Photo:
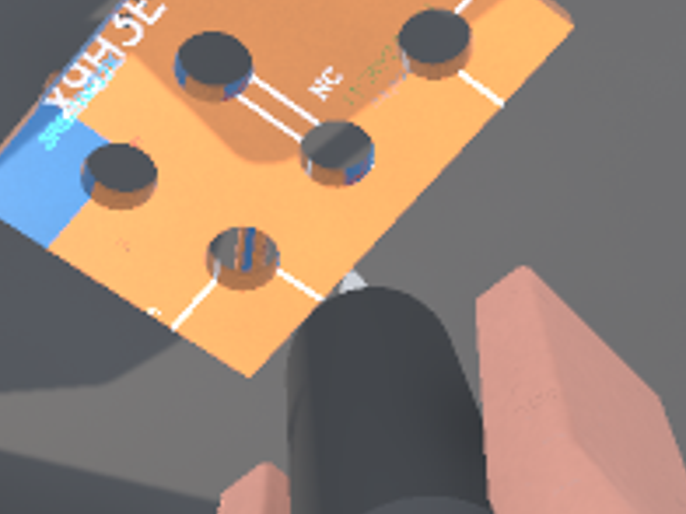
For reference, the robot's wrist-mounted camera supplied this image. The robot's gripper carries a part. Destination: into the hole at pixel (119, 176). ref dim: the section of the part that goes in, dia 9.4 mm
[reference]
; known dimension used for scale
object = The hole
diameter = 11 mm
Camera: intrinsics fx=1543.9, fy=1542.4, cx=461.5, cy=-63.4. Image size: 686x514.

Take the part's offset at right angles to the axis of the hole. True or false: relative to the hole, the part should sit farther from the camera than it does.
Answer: True
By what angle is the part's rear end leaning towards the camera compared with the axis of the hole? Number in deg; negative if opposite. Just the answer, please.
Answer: 18.7
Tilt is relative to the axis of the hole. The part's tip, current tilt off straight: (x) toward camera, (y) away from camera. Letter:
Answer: y
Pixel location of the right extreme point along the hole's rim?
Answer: (158, 181)
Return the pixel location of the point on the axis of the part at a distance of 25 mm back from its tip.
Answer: (364, 339)
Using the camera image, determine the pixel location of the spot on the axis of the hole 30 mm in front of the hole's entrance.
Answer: (85, 295)
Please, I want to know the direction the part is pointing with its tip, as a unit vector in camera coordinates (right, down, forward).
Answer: [-0.12, -0.03, 0.99]
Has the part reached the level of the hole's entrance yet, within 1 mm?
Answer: No
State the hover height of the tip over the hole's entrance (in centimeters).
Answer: 3.78
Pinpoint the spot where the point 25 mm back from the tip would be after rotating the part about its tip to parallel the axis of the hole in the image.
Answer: (352, 411)
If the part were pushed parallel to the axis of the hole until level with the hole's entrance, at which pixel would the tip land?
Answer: (351, 132)
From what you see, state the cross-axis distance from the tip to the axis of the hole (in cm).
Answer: 3.37
